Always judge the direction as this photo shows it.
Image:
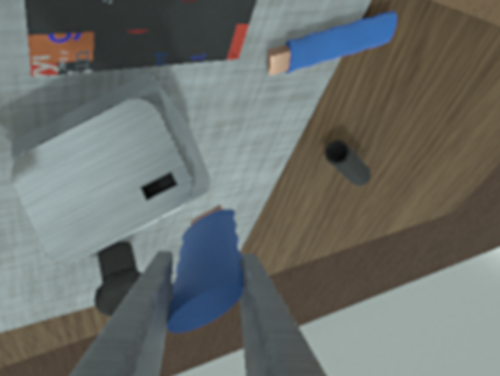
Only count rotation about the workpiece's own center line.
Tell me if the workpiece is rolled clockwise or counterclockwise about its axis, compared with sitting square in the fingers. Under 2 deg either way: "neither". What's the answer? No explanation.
Counterclockwise

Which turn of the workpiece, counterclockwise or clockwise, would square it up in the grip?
Clockwise

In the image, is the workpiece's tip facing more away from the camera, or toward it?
Away
